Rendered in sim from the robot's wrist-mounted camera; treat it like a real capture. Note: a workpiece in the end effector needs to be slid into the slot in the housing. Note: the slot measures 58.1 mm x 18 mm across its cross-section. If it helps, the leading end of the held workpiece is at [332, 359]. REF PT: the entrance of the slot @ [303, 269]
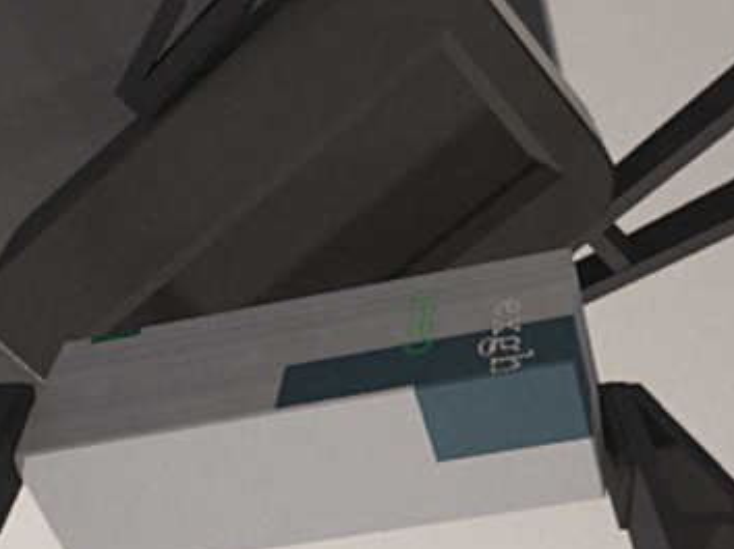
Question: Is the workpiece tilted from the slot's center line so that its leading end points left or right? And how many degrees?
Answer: 5° right
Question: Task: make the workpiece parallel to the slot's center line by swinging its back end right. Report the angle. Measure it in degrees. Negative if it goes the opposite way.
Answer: 5
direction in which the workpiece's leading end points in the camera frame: [0.05, -0.63, 0.77]
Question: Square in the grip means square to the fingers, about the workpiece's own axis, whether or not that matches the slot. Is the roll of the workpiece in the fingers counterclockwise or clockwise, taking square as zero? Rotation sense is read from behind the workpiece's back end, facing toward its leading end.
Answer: counterclockwise
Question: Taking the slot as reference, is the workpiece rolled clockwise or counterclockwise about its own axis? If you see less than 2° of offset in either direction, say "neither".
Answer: clockwise
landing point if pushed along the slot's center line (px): [335, 302]
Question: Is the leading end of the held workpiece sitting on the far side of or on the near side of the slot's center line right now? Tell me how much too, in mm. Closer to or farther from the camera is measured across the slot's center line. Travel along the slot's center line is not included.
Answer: 4 mm to the far side
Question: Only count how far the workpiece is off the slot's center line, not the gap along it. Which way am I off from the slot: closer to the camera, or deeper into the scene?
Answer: Deeper into the scene.
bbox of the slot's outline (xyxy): [80, 52, 541, 452]
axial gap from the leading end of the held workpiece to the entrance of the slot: 15 mm
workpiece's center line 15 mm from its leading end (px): [314, 442]
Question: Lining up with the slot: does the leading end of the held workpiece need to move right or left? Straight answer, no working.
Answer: left
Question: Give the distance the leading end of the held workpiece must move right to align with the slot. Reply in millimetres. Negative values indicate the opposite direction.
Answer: -4
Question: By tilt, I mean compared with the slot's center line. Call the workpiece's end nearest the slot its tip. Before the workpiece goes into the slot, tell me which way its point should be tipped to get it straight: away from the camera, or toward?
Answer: Away
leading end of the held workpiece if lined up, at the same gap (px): [297, 324]
